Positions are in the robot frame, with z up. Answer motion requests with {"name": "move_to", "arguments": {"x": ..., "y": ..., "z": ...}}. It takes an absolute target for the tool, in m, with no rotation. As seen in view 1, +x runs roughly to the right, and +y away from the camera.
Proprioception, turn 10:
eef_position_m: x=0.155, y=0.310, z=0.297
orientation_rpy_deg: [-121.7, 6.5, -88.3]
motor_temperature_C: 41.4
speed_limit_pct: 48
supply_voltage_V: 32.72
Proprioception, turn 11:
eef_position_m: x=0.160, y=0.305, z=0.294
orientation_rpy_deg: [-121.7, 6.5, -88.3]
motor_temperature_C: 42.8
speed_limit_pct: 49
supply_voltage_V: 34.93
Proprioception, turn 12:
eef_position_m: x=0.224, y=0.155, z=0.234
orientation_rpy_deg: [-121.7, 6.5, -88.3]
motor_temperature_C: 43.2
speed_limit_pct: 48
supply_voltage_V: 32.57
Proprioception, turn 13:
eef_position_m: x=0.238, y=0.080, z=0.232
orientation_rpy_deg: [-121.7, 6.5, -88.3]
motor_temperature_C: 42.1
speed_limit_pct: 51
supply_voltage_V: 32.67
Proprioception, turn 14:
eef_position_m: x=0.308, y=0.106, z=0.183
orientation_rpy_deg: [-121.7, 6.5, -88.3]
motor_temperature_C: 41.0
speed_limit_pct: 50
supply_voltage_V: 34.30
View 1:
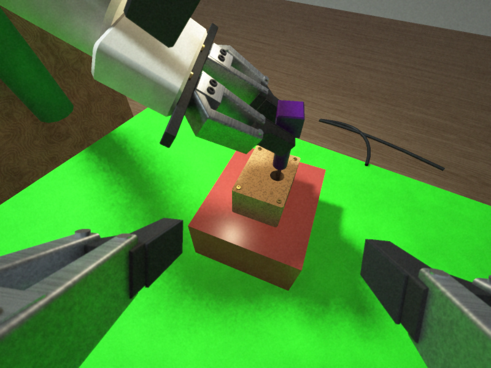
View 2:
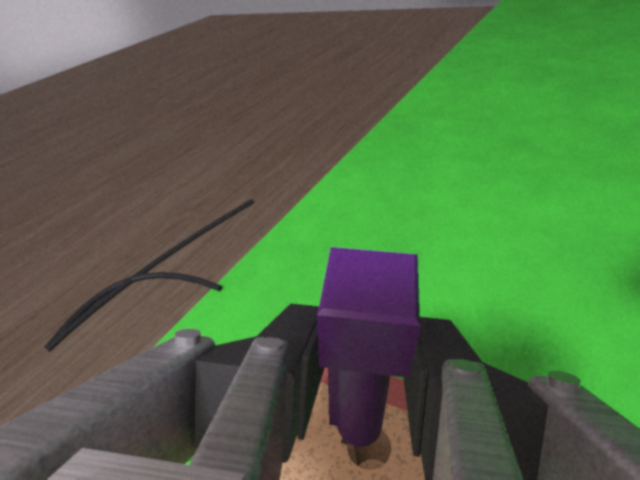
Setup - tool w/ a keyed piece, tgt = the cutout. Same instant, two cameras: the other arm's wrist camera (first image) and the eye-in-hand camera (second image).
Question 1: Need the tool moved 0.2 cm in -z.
{"name": "move_to", "arguments": {"x": 0.308, "y": 0.106, "z": 0.181}}
